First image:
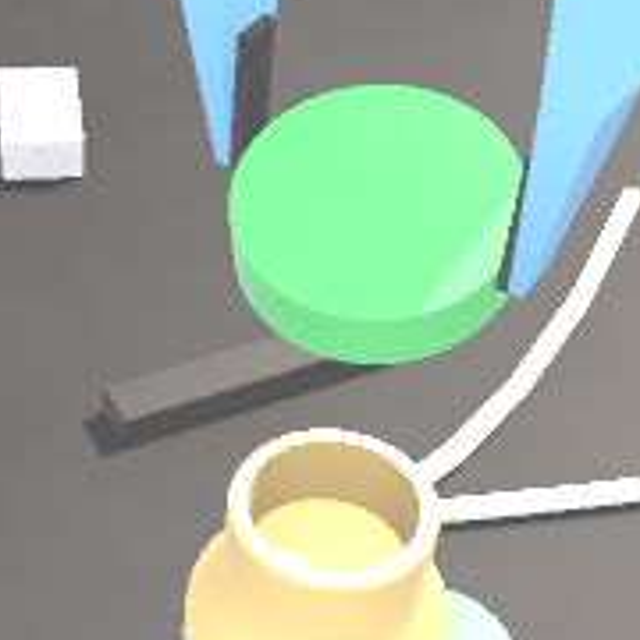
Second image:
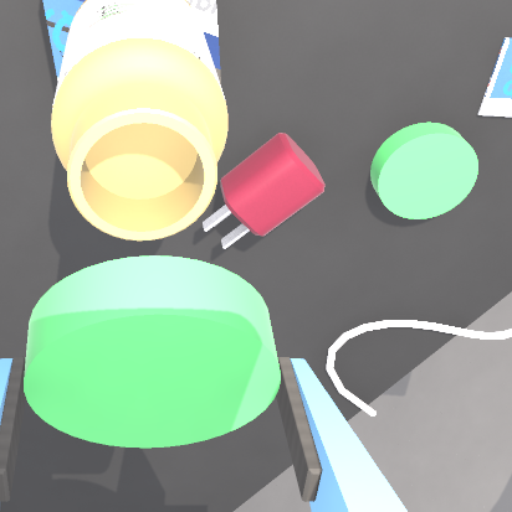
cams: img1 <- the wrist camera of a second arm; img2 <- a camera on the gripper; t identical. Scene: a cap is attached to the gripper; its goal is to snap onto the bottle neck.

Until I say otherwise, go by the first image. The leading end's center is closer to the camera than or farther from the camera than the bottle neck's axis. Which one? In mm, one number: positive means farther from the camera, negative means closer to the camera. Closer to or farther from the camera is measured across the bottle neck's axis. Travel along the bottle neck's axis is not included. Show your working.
The first image: leading end at [376, 246], bottle neck at [334, 504]
The second image: leading end at [148, 332], bottle neck at [142, 179]
Let g be the gap along the axis, d the offset away from the first image's camera, and s the offset to the right in the first image
s ≈ 0.2 mm
In the first image it looks 39.1 mm out along the axis: 0.65 g + 0.76 d = 39.1
In the second image it looks 27.0 mm out along the axis: 0.48 g - 0.82 d - 0.32 s = 27.0
Solving: g = 58.6 mm, d = 1.3 mm
Final answer: 1.3
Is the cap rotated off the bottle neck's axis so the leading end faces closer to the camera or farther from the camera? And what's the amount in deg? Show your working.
If it were straight, the cap would be seen about 50° from end-on
It's seen about 37° from end-on
Its rear end leans 50 - 37 = 13° closer to the camera, so its leading end points farther from the camera
Final answer: 13° farther
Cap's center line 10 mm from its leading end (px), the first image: [376, 203]
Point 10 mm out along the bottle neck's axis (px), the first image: [339, 466]
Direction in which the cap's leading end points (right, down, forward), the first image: [0.10, 0.47, 0.88]
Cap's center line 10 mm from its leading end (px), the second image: [151, 382]
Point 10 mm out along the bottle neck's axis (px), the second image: [143, 200]
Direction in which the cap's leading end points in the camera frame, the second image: [-0.02, -0.72, 0.69]
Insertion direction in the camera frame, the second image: [0.00, -0.52, 0.85]
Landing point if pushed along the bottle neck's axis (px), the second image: [141, 175]
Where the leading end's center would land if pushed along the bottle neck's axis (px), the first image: [336, 499]
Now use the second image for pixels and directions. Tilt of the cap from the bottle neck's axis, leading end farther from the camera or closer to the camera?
Closer
